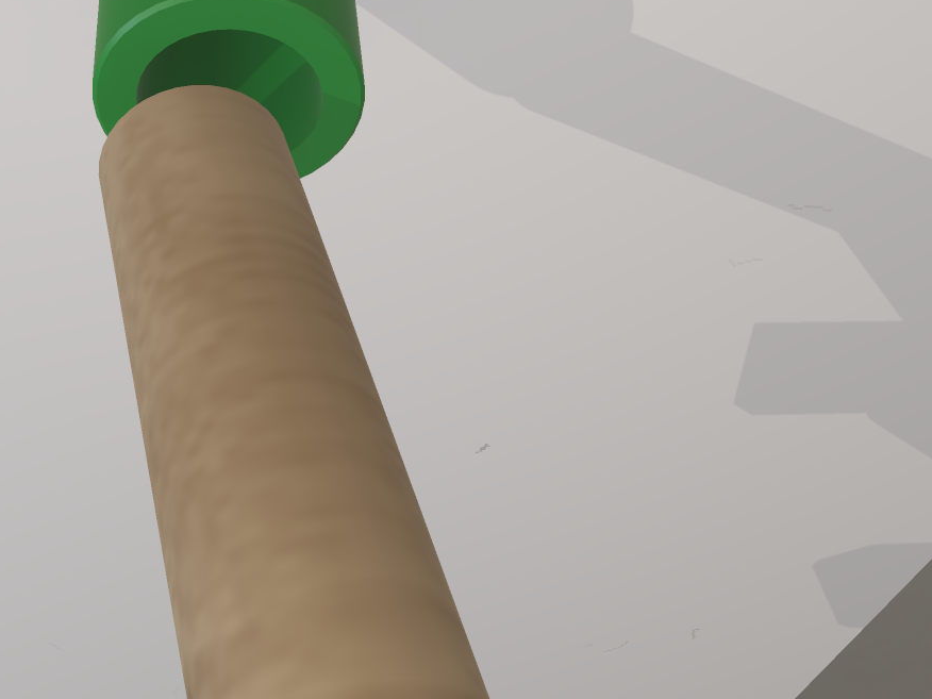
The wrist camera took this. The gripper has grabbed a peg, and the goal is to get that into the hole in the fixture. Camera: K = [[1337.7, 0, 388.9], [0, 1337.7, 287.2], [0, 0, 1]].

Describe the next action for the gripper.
Tilt the peg's tail end 9° left and 11° farther from the camera, pivoting on its tip. Move the peg 3 mm right and 1 mm closer to the camera. Then guide it straight in.

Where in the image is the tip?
(194, 167)

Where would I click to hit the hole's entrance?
(230, 102)

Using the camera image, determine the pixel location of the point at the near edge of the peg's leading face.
(190, 85)

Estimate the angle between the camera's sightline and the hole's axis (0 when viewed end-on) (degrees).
42

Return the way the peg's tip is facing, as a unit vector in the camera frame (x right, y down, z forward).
[-0.26, -0.62, 0.74]

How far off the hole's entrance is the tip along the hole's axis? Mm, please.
7 mm

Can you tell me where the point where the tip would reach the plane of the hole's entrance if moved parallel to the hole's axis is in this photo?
(195, 109)
